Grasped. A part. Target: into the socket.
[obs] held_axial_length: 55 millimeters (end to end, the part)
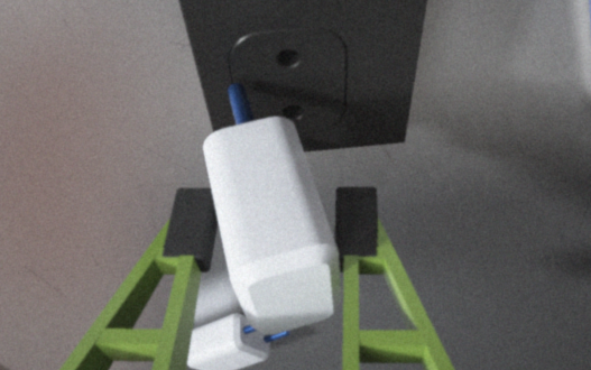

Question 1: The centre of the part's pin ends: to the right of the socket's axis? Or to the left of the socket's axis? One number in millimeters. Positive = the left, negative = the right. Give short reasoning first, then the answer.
Tip at [242, 114], socket at [290, 87]
Gap along the axis ≈ 3.1 mm
Pushed straight in, it lands at [242, 106]
Its miss has a component of 49.8 px to the left
Scale that way ≈ 3.81 px/mm
Offset = 49.8 / 3.81 = 13.1 mm
Answer: +13.1
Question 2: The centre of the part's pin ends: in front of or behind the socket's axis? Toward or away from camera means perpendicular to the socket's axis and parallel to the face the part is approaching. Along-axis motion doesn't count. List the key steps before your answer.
Tip at [242, 114], socket at [290, 87]
Gap along the axis ≈ 3.1 mm
Pushed straight in, it lands at [242, 106]
Its miss has a component of 15.9 px away from the viewer
Scale that way ≈ 2.76 px/mm
Offset = 15.9 / 2.76 = 5.8 mm
Answer: Behind
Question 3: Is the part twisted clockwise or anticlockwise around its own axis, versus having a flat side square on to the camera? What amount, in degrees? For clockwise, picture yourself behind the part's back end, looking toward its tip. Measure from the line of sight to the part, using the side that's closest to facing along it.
Clockwise, 1 degree
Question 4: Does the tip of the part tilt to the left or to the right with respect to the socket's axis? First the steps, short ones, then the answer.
Tip at [242, 114]
50 mm back along its center line: [287, 279]
If it were straight, that would be at [249, 286]
The difference has a component of 39.0 px to the right
At about 4.76 px/mm, that's 39.0 / 4.76 = 8.2 mm
Its back end leans asin(8.2 / 50) = 9° that way, so its tip points to the left
Answer: Left
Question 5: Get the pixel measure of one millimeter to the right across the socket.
3.8
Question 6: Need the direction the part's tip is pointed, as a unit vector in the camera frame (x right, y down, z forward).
[-0.28, -0.78, 0.56]
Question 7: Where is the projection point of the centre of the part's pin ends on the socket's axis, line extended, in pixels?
[291, 95]
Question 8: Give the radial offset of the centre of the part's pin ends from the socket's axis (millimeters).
14.3 mm
